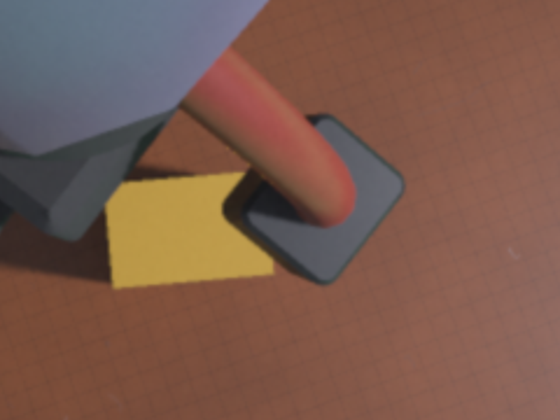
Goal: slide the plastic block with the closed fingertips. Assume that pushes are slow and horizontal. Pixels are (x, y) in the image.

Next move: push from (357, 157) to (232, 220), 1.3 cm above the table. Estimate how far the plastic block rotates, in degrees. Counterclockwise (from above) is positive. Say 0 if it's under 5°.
0
